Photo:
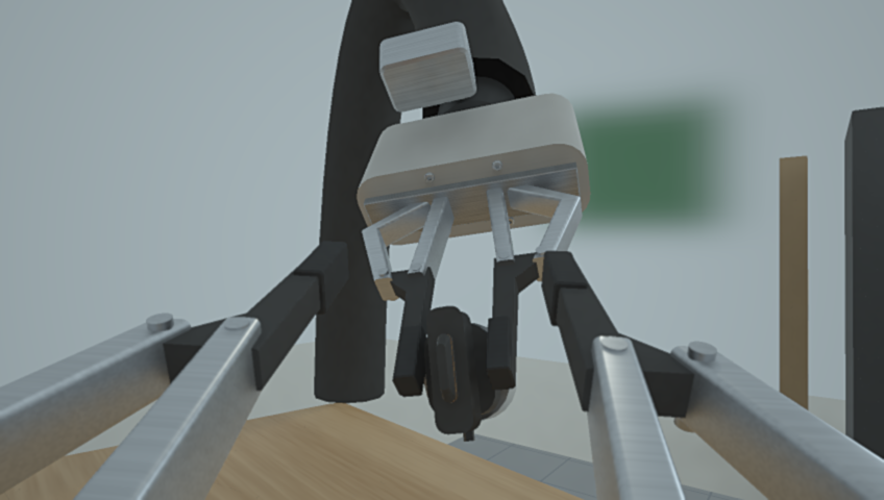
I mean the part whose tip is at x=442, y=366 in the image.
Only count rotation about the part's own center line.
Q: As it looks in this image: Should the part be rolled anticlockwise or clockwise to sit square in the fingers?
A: Clockwise
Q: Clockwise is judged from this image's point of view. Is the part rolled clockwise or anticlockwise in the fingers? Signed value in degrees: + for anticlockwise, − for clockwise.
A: 2
